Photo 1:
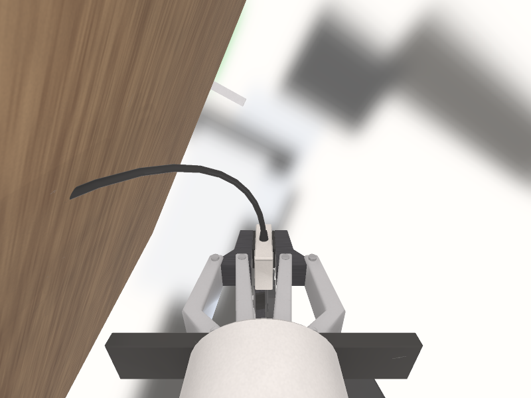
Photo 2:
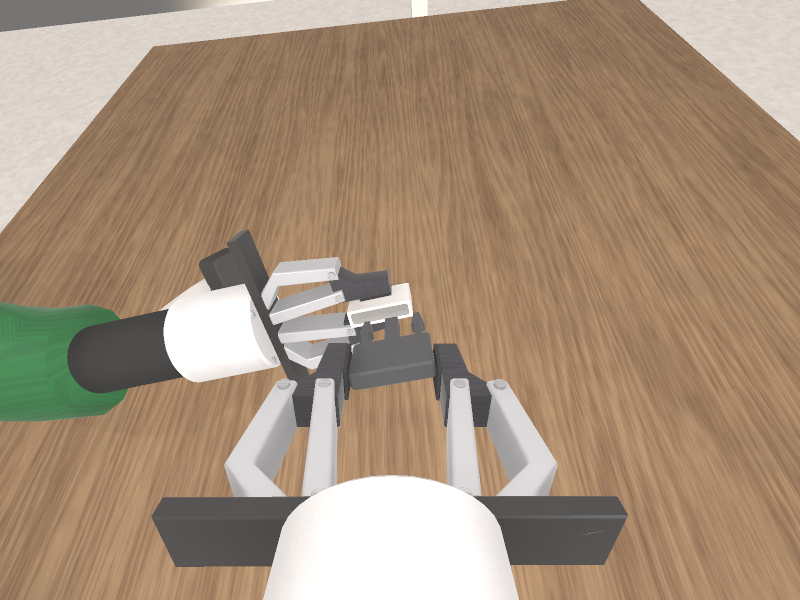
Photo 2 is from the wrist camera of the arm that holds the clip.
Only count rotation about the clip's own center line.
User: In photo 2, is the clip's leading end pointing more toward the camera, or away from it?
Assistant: Away
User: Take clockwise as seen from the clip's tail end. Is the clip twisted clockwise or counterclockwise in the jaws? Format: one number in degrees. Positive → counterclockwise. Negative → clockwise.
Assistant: +12
